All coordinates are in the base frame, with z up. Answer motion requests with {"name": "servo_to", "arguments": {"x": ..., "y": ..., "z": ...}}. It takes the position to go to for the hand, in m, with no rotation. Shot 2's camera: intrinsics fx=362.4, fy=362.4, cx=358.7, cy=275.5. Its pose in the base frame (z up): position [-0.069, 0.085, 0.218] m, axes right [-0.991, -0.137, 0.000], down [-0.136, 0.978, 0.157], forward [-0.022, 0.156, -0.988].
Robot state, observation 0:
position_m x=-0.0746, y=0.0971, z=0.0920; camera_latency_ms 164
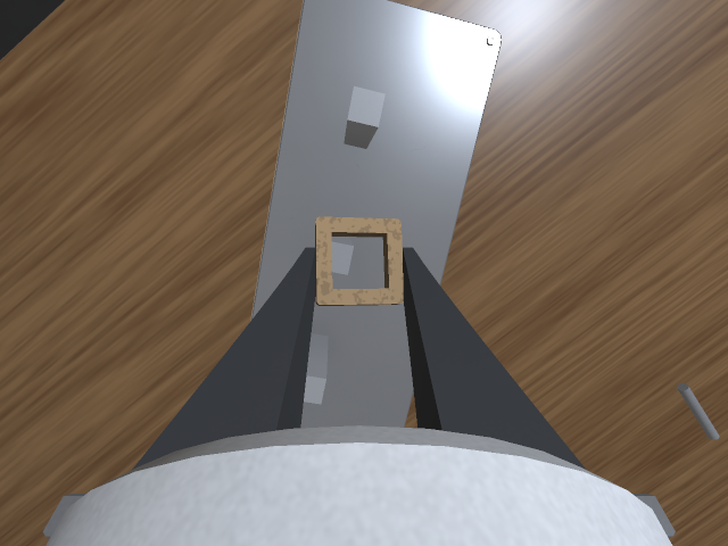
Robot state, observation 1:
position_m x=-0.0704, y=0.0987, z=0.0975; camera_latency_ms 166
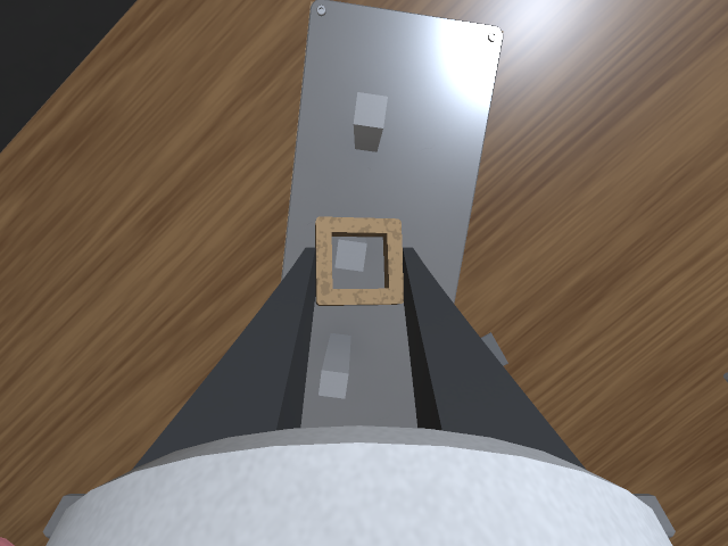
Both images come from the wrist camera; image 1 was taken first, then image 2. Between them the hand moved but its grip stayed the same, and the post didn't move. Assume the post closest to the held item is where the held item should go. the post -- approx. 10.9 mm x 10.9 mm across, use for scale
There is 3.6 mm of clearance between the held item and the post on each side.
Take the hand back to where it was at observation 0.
{"name": "servo_to", "arguments": {"x": -0.0746, "y": 0.0971, "z": 0.0920}}
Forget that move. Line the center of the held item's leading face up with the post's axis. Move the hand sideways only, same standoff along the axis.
{"name": "servo_to", "arguments": {"x": -0.0677, "y": 0.0983, "z": 0.0975}}
